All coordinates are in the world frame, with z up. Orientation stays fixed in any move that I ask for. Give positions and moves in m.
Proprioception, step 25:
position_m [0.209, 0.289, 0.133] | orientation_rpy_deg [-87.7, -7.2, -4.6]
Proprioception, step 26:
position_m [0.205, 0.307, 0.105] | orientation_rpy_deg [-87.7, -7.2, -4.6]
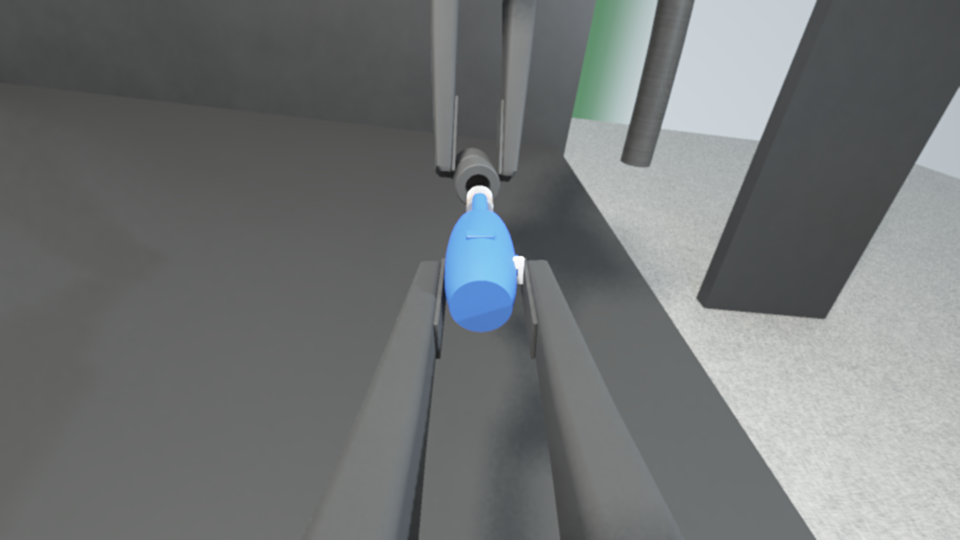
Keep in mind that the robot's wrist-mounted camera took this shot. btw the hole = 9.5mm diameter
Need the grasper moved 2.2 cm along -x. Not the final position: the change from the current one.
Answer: [-0.022, 0.000, 0.000]
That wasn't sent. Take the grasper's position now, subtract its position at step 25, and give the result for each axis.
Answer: [-0.004, 0.018, -0.028]
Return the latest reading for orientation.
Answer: [-87.7, -7.2, -4.6]
